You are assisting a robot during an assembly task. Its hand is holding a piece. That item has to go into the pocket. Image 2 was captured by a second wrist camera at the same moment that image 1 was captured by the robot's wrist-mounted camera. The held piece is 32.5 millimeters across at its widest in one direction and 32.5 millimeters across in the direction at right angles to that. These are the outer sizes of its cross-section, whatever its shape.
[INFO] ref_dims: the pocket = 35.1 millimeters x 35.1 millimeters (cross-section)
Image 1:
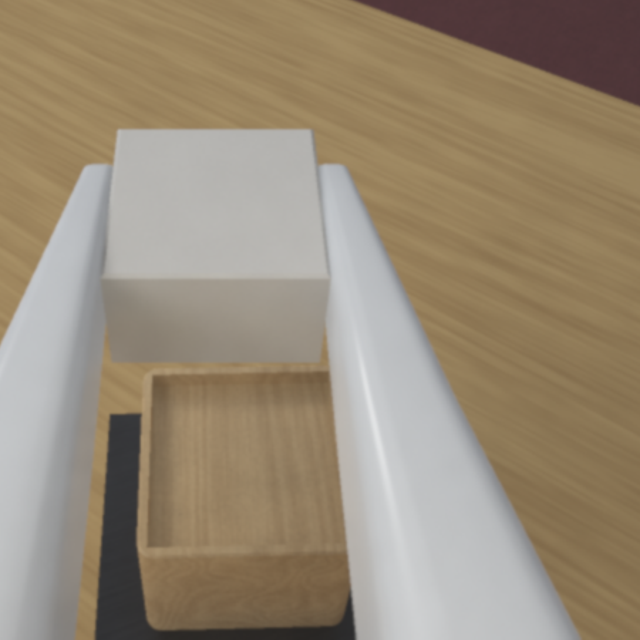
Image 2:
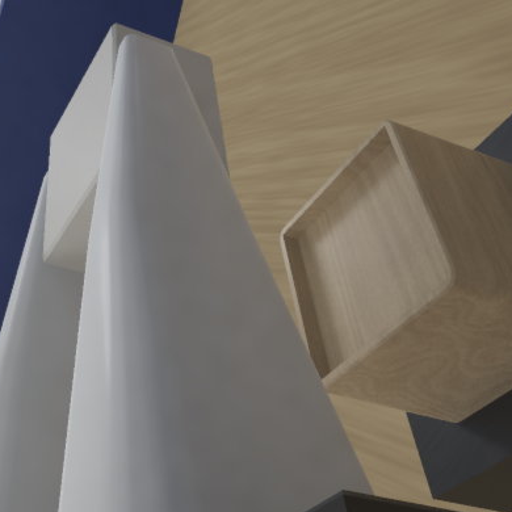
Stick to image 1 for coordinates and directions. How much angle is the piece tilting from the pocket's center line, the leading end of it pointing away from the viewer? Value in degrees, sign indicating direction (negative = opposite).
0
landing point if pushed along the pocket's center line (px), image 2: [320, 215]
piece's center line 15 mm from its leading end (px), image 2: [107, 150]
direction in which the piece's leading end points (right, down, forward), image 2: [0.92, 0.29, 0.28]
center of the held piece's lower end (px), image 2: [179, 172]
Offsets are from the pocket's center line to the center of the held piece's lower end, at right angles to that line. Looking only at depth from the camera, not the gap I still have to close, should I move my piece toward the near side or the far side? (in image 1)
Toward the near side.
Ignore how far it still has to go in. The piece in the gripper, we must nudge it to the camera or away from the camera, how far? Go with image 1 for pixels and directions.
To the camera, 12.9 mm.
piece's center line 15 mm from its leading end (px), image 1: [215, 223]
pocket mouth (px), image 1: [245, 452]
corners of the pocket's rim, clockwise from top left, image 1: [152, 374], [329, 371], [353, 542], [146, 547]
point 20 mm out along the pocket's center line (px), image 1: [247, 391]
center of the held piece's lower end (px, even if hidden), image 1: [215, 284]
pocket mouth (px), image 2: [351, 252]
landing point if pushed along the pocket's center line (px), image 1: [215, 392]
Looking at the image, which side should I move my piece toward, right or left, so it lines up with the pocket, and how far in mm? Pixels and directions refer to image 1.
Right, 5.8 mm
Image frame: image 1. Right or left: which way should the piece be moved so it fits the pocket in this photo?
right
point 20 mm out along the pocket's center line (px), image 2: [258, 225]
